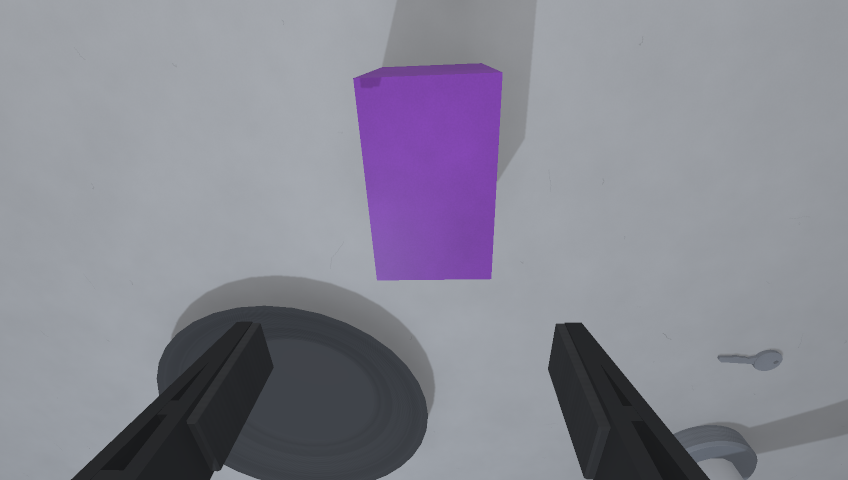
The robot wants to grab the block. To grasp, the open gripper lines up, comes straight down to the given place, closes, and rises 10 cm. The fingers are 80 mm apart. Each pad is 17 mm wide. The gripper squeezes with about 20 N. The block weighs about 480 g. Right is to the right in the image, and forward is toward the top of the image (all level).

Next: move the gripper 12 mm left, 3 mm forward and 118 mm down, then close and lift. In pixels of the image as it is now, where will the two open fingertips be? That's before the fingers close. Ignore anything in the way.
(332, 191) and (473, 188)

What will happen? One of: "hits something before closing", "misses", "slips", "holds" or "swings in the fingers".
hits something before closing

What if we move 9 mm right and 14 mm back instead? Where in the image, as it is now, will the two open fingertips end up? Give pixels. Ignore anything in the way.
(307, 380) and (575, 383)

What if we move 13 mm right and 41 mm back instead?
(328, 436) and (570, 440)

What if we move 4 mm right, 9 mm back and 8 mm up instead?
(277, 389) and (569, 392)
